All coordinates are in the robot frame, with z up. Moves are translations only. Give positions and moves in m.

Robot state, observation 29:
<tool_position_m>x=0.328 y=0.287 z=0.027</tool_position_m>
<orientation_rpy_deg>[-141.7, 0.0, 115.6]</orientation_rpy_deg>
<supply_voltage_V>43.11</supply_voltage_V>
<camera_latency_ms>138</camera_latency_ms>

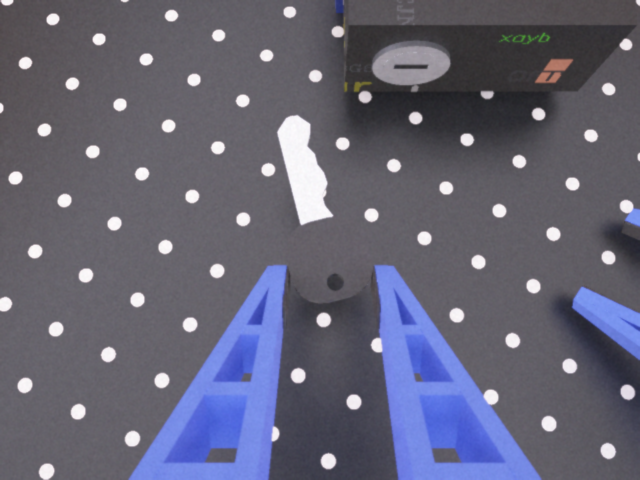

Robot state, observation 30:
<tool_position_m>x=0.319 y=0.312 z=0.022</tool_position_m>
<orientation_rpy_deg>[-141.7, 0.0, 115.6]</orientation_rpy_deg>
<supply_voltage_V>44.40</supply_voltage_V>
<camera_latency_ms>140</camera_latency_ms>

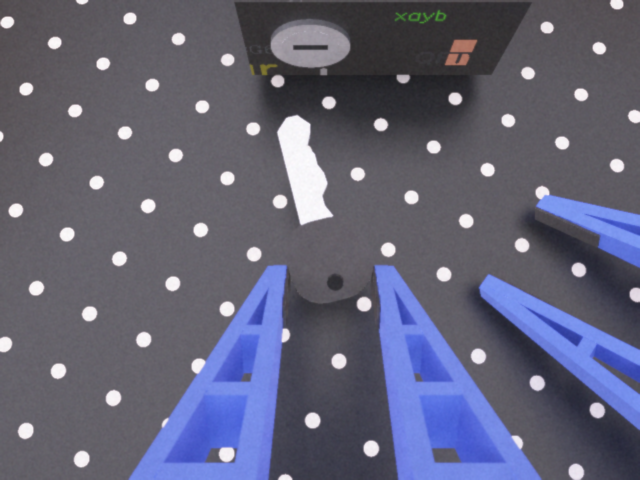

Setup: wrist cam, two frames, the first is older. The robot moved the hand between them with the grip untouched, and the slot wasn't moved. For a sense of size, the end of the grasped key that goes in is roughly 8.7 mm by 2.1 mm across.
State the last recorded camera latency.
140 ms
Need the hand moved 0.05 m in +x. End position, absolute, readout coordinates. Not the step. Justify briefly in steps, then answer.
Now at x=0.319 y=0.312 z=0.022
Move by x=0.050 y=0.000 z=0.000
x: 0.319 + 0.050 = 0.369
y: 0.312 + 0.000 = 0.312
z: 0.022 + 0.000 = 0.022
Answer: x=0.369 y=0.312 z=0.022
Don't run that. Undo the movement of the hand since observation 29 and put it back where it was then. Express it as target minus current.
x=0.009 y=-0.025 z=0.005
